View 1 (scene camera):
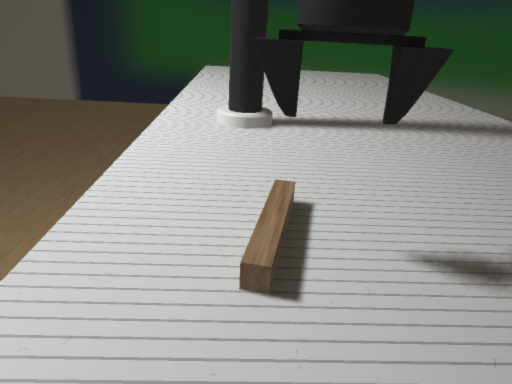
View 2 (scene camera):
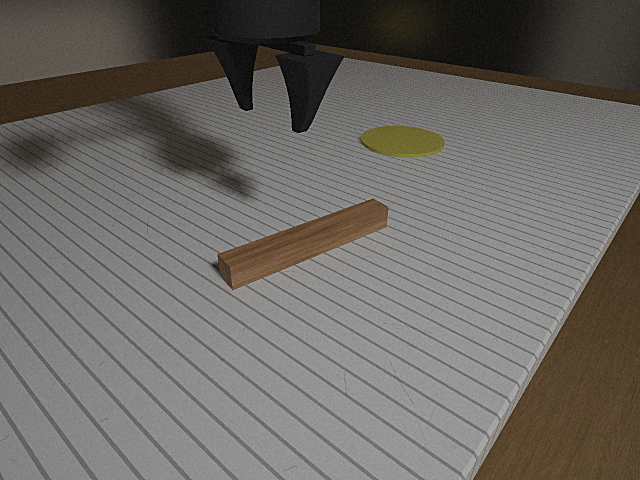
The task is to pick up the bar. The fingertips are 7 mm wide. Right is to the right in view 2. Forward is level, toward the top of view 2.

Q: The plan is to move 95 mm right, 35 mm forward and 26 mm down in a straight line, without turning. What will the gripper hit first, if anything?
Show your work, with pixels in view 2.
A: Path of the gripper's tip: [271, 119] to [396, 138]
Height above the table: 91 mm to 65 mm
Nothing is in the way.
Answer: Nothing
